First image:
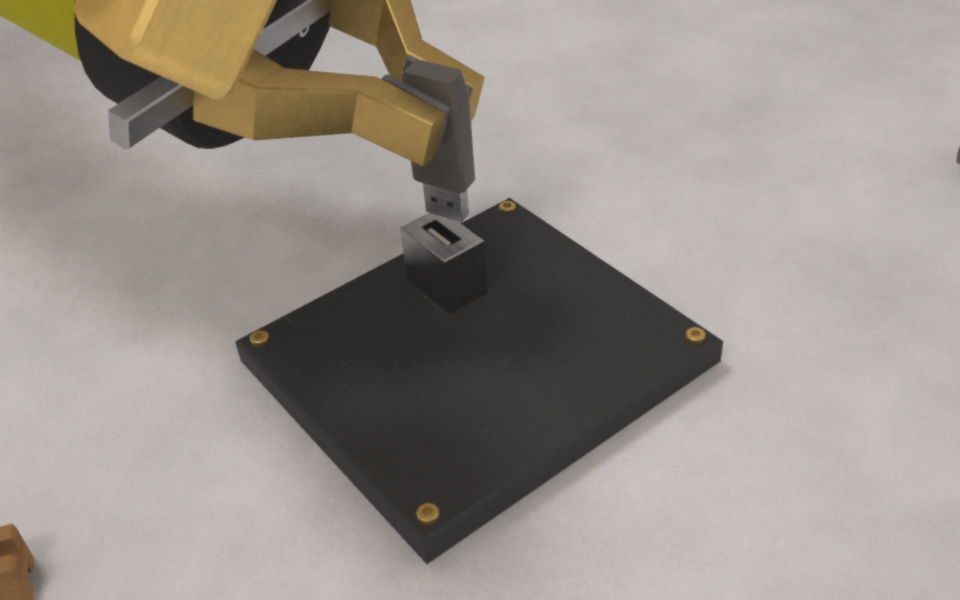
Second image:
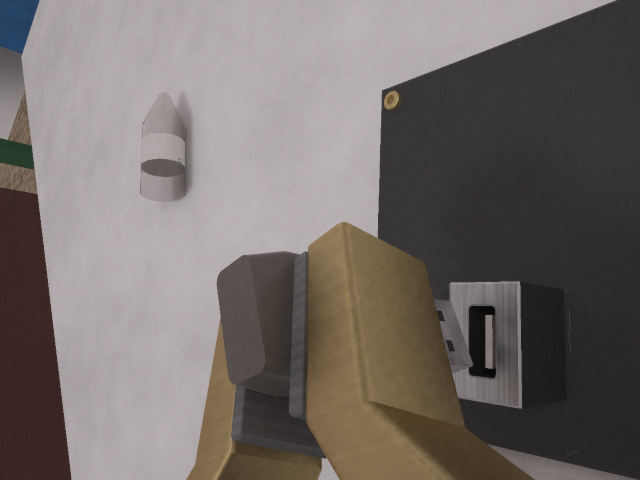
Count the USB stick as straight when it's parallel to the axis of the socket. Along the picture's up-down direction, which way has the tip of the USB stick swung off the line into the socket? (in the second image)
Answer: Downward

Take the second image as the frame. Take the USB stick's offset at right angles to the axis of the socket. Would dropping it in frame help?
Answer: Yes

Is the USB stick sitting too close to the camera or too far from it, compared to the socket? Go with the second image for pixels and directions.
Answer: Too far

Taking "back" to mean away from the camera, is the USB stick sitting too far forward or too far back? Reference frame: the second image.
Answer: too far back

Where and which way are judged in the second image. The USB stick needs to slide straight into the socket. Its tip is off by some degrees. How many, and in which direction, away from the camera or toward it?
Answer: 2 degrees, away from the camera.

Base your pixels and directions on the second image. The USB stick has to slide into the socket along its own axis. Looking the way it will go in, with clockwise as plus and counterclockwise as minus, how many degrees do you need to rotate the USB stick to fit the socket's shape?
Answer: +23°

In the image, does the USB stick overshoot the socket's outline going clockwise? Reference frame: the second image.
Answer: No.
